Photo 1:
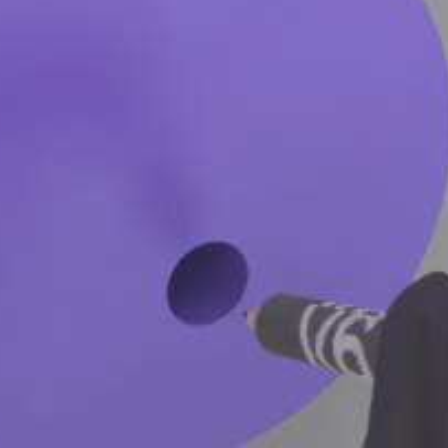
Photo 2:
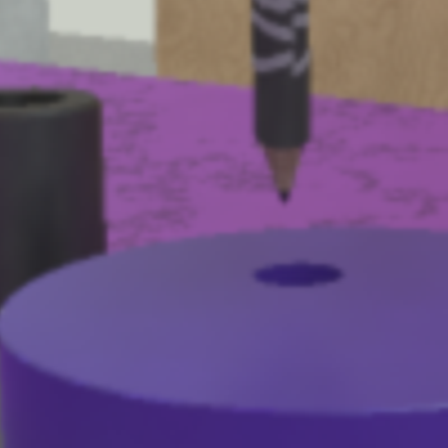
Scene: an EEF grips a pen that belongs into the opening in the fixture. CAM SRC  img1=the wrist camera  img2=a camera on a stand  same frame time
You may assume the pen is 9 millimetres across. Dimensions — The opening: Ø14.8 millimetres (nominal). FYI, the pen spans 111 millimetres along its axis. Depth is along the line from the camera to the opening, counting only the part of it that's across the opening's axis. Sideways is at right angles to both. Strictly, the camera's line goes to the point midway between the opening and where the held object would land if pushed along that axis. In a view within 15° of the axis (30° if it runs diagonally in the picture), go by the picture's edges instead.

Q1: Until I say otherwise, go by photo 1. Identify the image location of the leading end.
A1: (245, 315)

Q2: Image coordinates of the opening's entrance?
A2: (208, 283)

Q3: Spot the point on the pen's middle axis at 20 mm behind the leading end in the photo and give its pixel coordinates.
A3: (305, 329)

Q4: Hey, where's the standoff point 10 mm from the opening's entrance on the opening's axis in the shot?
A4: (231, 307)

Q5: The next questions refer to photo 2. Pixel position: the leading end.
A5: (284, 203)

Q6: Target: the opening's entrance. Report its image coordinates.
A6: (298, 274)

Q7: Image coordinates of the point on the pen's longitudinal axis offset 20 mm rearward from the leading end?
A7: (281, 91)

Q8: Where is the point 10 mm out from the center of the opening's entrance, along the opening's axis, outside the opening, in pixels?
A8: (297, 213)

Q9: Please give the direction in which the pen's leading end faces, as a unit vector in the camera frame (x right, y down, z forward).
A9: [0.01, 0.88, 0.48]

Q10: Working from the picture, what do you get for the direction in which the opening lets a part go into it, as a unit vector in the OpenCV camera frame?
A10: [0.01, 0.98, 0.19]

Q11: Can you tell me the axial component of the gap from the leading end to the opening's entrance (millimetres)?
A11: 11.6

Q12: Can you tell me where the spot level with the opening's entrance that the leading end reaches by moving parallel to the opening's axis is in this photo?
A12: (285, 273)

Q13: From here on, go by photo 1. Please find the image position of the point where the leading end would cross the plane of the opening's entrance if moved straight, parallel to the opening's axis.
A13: (218, 286)

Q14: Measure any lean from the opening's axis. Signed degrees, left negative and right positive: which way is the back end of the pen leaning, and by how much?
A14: +14°

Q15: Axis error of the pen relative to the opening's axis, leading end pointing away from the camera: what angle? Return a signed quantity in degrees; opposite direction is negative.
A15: 11

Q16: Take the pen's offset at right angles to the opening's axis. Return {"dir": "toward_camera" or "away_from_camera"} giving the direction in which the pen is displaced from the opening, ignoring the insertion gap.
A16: {"dir": "away_from_camera"}

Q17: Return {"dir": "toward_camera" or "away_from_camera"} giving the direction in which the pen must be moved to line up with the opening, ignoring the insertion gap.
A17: {"dir": "toward_camera"}

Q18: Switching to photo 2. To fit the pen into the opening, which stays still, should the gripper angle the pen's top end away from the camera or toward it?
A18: Angle the top end 17 degrees away from the camera.
